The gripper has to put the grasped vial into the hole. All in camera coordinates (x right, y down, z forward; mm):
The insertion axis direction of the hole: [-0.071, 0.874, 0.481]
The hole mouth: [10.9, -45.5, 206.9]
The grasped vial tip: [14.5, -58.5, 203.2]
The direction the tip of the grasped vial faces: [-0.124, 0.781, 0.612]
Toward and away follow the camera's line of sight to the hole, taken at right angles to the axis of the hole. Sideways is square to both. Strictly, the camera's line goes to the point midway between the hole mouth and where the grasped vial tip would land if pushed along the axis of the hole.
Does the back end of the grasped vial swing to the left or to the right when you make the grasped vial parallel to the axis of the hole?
left
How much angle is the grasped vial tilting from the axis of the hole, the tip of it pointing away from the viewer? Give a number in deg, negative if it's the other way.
9
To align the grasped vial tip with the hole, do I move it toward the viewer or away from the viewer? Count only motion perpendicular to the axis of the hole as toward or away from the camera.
toward
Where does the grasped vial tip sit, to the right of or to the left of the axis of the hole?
right
